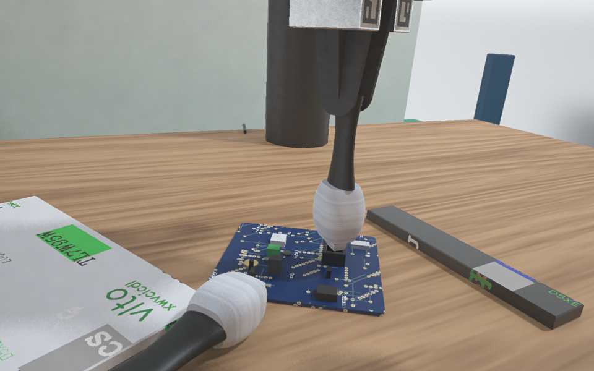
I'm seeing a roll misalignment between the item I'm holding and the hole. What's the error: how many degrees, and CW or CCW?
29.4° CCW

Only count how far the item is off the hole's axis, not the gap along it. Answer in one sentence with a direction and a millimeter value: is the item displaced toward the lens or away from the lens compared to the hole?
It is displaced 8.6 mm toward the lens.

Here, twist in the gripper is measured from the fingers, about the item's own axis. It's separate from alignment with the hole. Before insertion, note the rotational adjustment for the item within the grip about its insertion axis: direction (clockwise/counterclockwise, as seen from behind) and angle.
Counterclockwise, 30.5°
